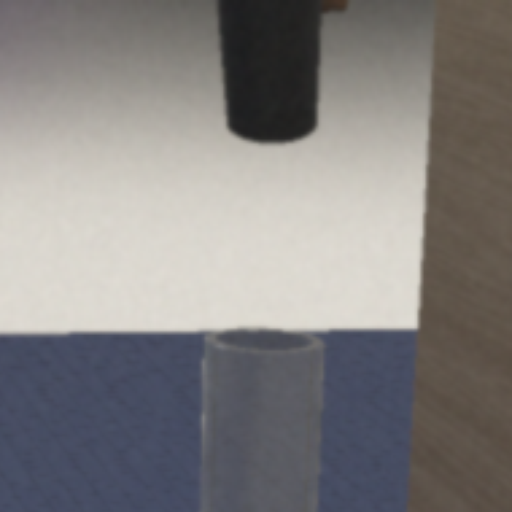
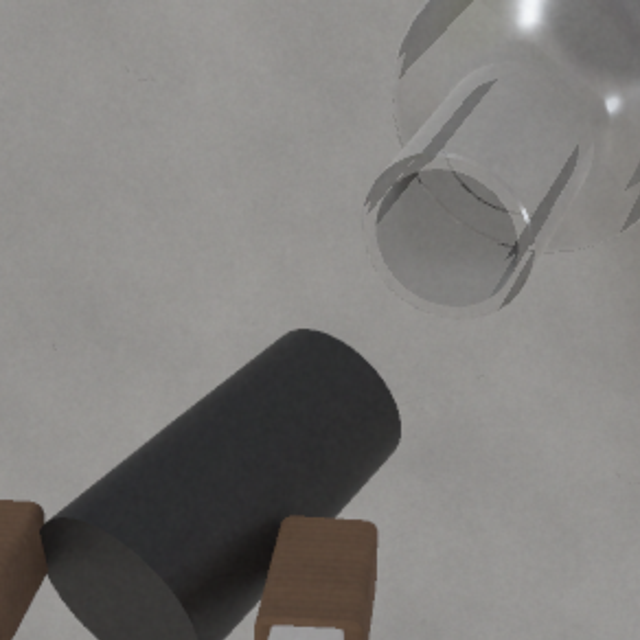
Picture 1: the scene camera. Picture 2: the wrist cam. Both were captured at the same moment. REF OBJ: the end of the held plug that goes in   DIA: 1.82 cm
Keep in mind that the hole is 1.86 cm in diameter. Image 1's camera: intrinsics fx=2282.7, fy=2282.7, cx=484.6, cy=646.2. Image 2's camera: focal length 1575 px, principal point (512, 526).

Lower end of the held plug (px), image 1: (272, 123)
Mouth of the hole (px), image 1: (264, 339)
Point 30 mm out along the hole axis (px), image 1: (270, 180)
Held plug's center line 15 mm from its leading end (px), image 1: (270, 46)
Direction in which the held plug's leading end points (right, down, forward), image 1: [-0.04, 0.78, 0.63]
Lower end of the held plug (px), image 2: (335, 397)
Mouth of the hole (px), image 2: (446, 239)
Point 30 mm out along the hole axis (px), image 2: (367, 351)
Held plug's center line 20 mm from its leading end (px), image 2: (213, 511)
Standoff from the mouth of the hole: 40 mm
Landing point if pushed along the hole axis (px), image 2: (446, 239)
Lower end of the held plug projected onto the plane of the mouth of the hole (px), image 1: (264, 339)

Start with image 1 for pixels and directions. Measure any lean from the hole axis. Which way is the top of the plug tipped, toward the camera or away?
toward

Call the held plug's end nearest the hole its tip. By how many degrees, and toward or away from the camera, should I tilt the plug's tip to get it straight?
20 degrees, toward the camera.

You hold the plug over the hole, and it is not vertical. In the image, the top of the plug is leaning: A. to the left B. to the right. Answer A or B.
A

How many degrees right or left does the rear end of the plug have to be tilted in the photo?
3° right.
